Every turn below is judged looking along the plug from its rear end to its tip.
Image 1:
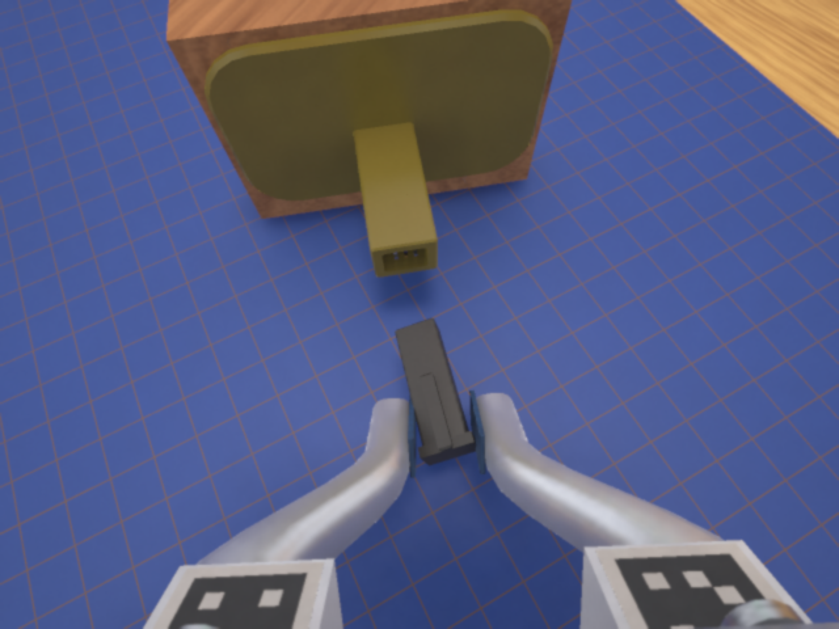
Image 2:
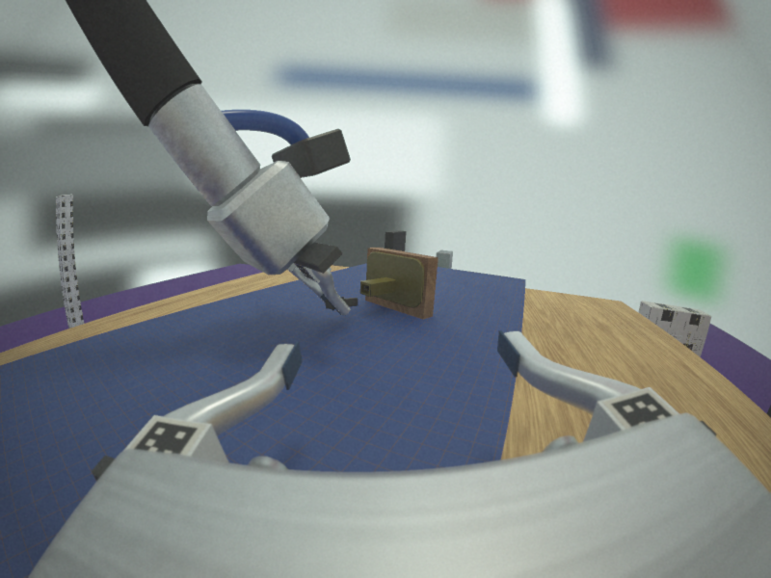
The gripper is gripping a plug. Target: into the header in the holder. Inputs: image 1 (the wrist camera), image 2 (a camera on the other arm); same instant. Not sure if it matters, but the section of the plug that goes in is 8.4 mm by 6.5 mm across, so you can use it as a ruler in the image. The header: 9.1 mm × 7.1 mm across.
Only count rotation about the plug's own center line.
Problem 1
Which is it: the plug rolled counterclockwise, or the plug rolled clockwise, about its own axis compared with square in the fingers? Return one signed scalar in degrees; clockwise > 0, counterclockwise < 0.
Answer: -12

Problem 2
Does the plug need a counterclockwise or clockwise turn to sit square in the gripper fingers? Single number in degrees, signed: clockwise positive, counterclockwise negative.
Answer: 12
